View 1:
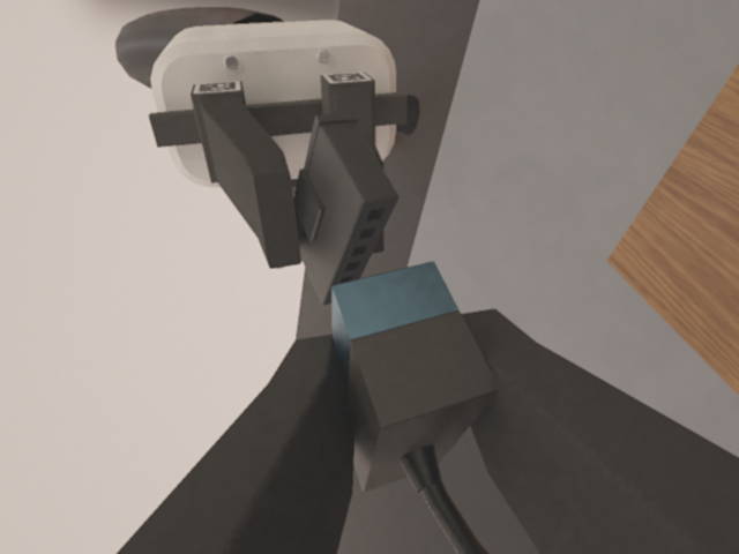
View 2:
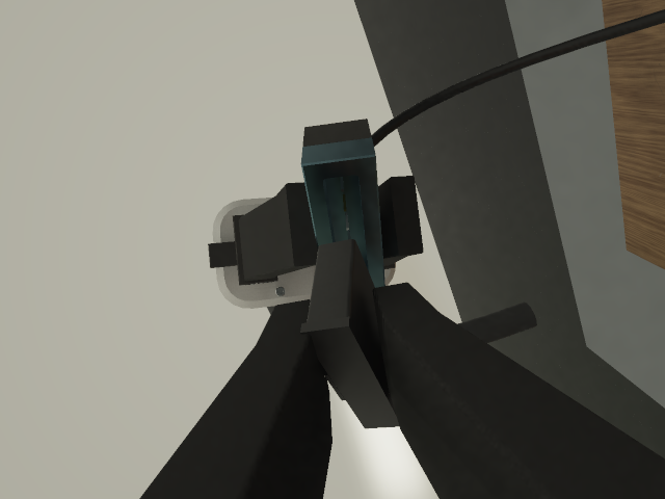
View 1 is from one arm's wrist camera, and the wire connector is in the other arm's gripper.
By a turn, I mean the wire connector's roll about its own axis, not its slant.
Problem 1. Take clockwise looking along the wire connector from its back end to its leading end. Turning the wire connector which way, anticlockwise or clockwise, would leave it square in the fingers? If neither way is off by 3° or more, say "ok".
clockwise

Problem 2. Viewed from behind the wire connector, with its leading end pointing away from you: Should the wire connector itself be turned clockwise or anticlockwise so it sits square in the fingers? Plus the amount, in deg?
clockwise, 12°
